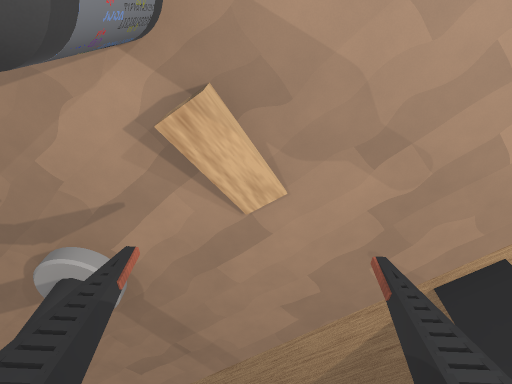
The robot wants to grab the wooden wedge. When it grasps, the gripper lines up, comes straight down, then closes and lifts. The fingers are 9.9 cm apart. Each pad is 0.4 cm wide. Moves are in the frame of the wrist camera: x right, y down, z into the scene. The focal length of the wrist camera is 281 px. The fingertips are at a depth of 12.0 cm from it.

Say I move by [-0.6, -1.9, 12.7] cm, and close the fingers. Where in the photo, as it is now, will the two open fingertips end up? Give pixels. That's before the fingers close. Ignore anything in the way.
[192, 198] and [305, 203]

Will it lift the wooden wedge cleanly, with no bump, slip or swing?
No.

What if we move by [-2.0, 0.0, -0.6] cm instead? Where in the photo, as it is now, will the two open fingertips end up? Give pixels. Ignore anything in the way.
[85, 253] and [328, 263]

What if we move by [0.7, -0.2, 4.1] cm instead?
[180, 231] and [353, 238]

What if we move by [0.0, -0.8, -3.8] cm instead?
[86, 249] and [424, 263]

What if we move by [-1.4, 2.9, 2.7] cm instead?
[134, 294] and [323, 302]
